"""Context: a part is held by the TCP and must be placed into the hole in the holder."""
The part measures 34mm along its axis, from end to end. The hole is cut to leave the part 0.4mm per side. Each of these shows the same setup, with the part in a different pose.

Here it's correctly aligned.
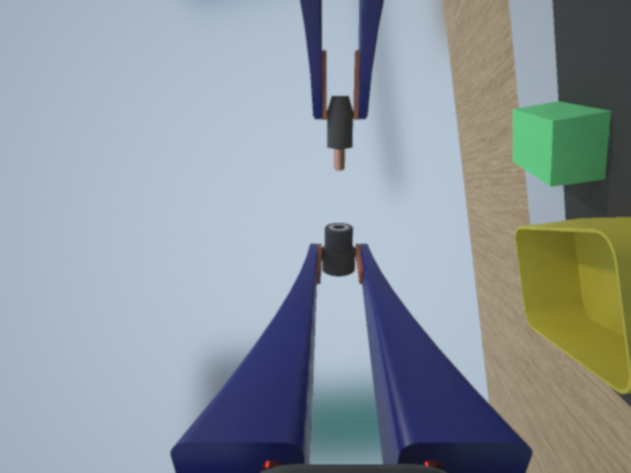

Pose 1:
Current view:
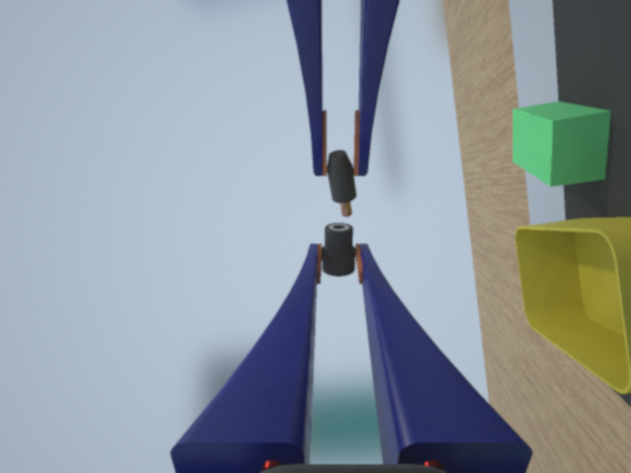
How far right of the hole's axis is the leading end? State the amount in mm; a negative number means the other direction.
4.1

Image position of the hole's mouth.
(338, 227)

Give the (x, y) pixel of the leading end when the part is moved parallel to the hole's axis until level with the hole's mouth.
(347, 227)

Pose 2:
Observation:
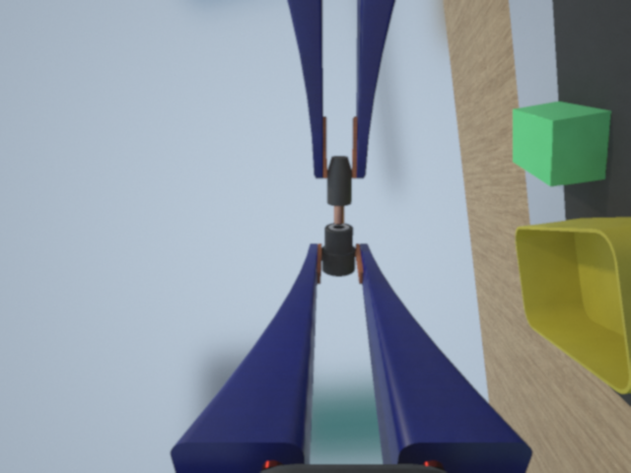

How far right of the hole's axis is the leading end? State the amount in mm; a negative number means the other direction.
0.1

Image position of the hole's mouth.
(338, 227)

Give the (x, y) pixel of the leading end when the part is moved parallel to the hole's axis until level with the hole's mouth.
(339, 227)

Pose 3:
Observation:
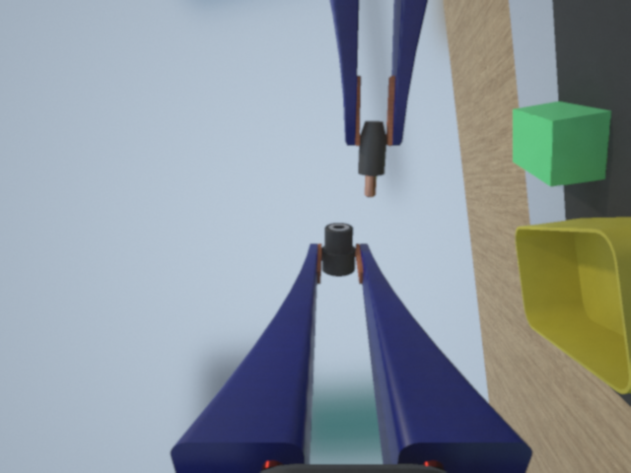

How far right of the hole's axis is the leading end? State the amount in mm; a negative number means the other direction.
14.8

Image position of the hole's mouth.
(338, 227)

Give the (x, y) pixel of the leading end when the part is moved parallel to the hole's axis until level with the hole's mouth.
(368, 234)

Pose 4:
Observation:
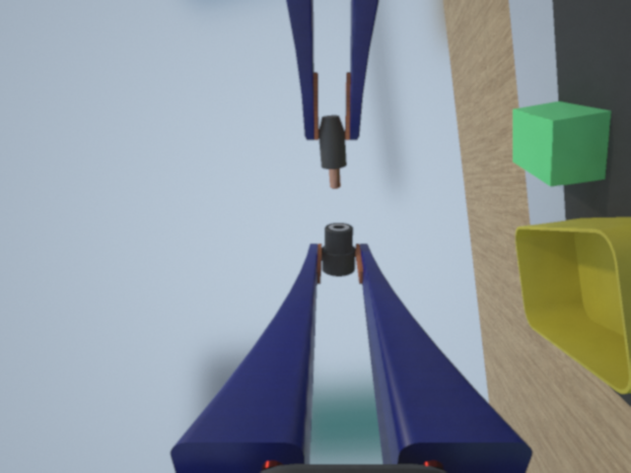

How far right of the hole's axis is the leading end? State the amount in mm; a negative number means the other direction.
-1.8

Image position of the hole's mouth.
(338, 227)

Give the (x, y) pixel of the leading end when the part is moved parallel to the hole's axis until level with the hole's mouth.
(335, 228)

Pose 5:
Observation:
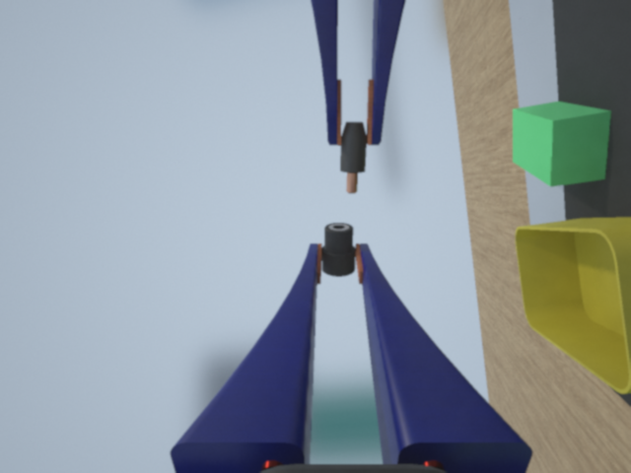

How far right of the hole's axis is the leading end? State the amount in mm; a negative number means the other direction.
6.2

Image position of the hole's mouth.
(338, 227)

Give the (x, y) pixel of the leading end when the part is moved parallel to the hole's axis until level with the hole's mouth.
(350, 226)

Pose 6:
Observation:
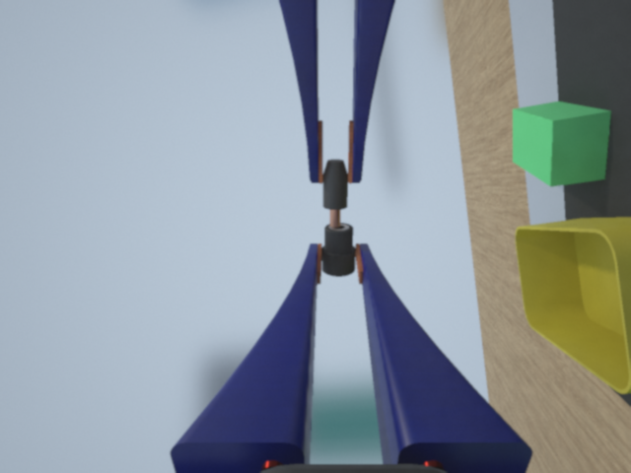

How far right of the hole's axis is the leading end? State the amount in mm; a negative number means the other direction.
-1.9

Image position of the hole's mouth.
(338, 227)

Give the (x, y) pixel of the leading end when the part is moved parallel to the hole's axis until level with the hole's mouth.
(335, 227)

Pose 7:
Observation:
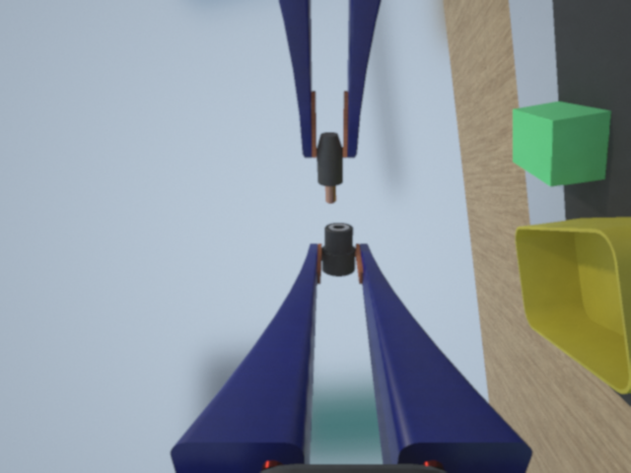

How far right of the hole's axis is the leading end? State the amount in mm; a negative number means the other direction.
-4.1

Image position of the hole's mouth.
(338, 227)

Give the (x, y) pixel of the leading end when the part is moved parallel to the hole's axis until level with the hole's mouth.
(330, 228)
